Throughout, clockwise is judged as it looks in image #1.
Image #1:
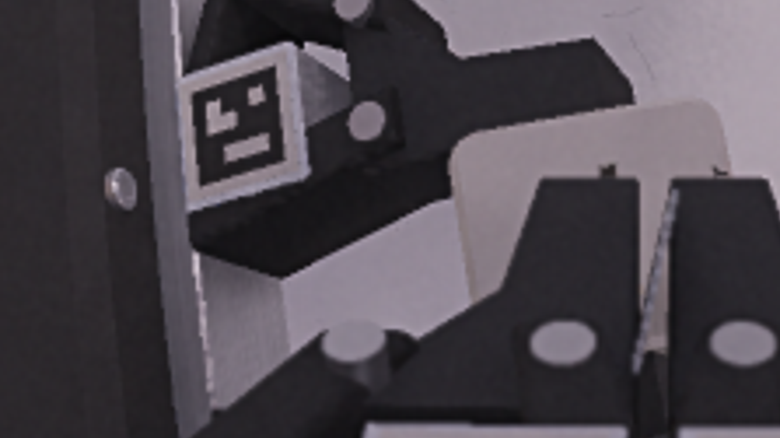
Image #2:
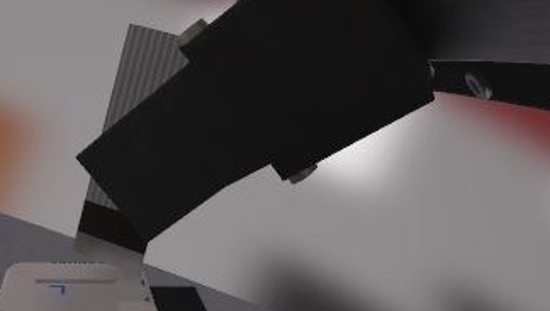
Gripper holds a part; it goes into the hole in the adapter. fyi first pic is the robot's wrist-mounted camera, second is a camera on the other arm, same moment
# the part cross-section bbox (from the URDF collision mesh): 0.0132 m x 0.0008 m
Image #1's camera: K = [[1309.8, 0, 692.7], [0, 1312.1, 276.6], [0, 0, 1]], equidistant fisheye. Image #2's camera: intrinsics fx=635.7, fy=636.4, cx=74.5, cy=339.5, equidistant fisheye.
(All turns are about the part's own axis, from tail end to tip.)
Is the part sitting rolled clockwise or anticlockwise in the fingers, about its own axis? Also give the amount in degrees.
Clockwise, 12 deg
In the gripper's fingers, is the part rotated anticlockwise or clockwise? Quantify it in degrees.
Clockwise, 12 deg
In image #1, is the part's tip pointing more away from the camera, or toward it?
Away
